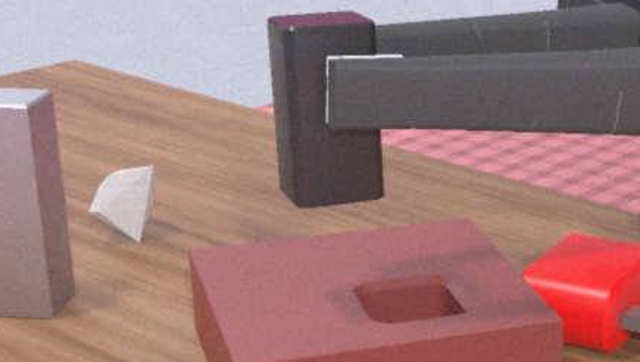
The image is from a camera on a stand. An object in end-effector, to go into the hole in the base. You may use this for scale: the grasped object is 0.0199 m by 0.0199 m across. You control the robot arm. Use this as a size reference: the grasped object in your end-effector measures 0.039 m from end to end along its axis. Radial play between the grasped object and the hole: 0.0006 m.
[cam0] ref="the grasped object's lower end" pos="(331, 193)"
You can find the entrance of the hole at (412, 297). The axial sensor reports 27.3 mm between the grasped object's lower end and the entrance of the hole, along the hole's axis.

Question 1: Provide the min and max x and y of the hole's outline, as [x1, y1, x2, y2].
[357, 275, 470, 321]

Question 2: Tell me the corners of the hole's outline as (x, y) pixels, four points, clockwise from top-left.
(357, 286), (443, 275), (470, 309), (380, 321)

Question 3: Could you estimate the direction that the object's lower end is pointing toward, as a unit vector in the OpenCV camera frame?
[0.02, 0.95, 0.30]

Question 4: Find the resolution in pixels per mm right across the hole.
4.3

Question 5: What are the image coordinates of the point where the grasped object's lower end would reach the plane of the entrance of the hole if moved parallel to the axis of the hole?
(336, 306)

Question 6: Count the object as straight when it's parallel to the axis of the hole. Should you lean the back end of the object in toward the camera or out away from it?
toward

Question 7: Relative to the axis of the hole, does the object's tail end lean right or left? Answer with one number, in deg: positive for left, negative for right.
1

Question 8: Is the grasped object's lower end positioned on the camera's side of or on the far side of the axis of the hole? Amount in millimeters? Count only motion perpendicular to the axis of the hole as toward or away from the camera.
3.5 mm to the camera's side

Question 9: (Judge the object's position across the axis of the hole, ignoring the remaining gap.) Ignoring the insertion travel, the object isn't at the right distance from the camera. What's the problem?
It's too close to the camera.

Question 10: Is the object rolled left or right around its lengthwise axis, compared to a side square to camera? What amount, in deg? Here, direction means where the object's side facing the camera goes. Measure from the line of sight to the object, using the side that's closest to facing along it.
13° right

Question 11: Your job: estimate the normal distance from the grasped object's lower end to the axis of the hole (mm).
17.8
